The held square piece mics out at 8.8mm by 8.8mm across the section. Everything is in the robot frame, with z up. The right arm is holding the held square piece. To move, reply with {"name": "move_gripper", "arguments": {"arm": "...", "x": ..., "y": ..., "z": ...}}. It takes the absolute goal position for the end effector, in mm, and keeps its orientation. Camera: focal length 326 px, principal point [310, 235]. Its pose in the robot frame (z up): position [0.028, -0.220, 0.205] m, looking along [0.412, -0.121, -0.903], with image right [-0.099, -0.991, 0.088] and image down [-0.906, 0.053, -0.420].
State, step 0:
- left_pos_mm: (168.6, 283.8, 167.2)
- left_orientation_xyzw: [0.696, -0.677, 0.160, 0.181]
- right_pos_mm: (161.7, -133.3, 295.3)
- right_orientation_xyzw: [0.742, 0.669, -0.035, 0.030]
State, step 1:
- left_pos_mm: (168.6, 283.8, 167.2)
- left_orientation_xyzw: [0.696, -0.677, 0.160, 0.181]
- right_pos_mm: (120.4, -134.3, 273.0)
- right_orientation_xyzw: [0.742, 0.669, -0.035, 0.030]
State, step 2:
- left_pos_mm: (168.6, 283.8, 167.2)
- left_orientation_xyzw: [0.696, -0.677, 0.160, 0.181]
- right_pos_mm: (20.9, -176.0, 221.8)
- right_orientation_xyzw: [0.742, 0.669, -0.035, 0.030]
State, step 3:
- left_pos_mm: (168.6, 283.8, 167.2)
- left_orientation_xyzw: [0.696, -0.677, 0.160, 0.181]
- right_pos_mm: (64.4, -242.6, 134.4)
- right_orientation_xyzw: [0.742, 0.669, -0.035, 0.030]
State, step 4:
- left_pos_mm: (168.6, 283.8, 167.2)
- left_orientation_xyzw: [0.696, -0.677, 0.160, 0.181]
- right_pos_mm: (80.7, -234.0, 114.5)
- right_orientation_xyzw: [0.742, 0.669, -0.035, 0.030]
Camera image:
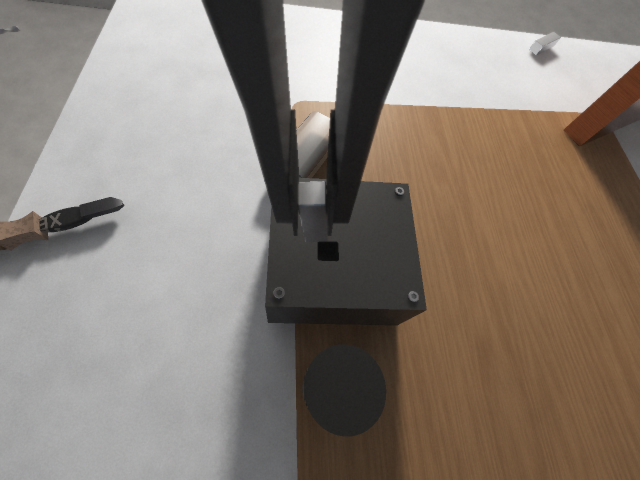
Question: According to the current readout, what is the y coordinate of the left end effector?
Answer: 283.8 mm

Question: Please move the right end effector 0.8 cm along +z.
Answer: {"name": "move_gripper", "arguments": {"arm": "right", "x": 80.7, "y": -234.0, "z": 122.5}}

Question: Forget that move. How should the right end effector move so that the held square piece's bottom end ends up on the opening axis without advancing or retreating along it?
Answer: {"name": "move_gripper", "arguments": {"arm": "right", "x": 82.7, "y": -242.1, "z": 114.5}}

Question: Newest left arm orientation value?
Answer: [0.696, -0.677, 0.160, 0.181]
